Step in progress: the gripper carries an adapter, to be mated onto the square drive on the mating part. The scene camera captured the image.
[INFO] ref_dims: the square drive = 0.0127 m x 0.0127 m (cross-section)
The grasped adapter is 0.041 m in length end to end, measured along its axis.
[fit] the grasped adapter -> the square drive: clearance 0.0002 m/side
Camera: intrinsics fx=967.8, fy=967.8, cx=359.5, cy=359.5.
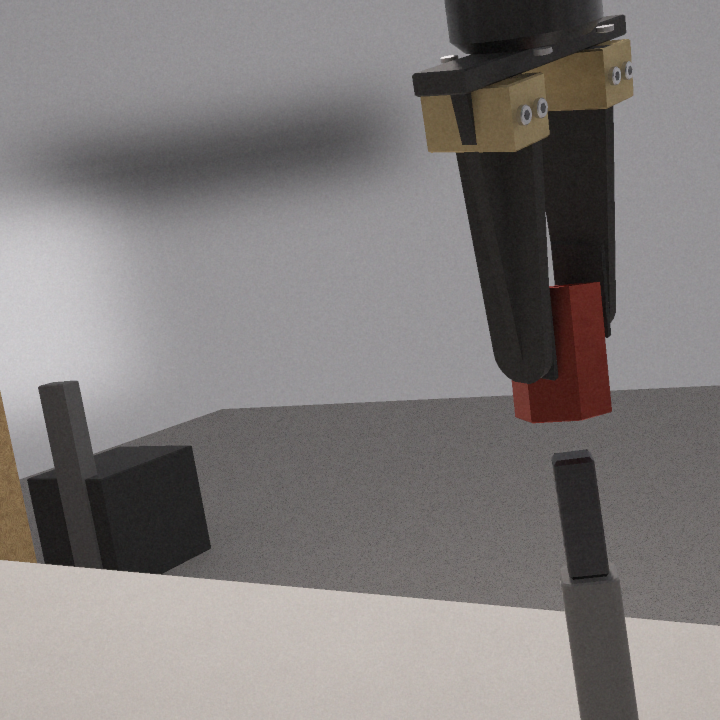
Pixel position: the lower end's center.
(562, 415)
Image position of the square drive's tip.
(571, 454)
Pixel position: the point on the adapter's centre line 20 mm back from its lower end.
(556, 352)
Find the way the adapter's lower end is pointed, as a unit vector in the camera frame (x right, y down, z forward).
[0.11, 0.99, 0.08]
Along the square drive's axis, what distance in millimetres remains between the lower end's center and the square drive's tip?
12.9 mm
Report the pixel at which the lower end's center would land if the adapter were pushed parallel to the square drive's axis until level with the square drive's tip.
(568, 454)
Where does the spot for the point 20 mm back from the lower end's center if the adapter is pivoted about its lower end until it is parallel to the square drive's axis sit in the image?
(554, 353)
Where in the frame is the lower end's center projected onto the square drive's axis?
(566, 415)
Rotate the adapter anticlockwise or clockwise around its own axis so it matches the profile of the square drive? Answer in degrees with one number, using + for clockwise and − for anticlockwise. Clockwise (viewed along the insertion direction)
-12
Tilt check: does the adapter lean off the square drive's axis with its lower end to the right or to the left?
left
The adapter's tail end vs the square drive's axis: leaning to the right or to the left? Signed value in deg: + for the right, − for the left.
2
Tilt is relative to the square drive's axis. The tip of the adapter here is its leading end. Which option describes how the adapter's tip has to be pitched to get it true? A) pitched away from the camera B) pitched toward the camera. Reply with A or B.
A
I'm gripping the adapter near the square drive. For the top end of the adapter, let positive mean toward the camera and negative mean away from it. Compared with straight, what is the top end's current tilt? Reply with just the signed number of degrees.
-3
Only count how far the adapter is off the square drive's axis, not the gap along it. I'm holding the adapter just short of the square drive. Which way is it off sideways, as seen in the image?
Left.
